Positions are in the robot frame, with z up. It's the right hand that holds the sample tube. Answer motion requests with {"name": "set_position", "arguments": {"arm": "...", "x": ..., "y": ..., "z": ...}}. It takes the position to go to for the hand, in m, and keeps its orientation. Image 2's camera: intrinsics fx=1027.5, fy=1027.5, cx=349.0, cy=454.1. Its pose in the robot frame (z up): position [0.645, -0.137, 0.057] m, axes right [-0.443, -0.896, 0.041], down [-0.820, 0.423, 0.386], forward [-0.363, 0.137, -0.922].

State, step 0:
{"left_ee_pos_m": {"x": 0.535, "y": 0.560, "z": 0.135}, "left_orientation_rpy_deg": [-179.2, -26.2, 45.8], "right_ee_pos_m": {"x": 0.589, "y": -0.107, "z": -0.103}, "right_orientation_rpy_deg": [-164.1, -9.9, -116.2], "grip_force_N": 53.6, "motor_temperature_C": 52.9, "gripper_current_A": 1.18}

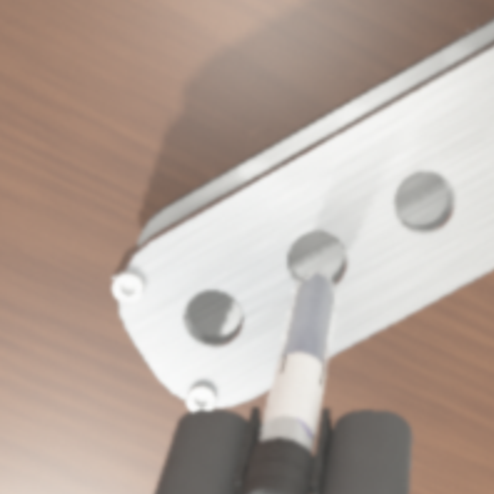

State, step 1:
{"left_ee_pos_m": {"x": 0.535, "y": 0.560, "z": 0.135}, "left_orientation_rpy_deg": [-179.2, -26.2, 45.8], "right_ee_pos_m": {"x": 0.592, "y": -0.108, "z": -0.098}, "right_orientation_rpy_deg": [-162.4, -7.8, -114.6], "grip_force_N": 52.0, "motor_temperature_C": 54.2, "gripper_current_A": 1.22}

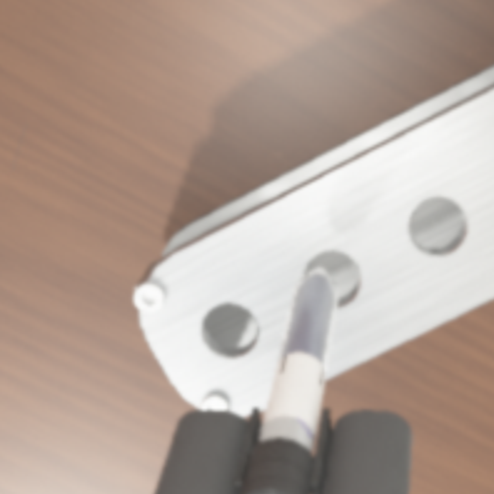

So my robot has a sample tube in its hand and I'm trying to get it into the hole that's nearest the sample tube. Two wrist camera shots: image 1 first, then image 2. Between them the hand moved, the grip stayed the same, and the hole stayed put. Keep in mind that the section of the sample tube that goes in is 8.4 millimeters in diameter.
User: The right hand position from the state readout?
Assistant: {"x": 0.592, "y": -0.108, "z": -0.098}
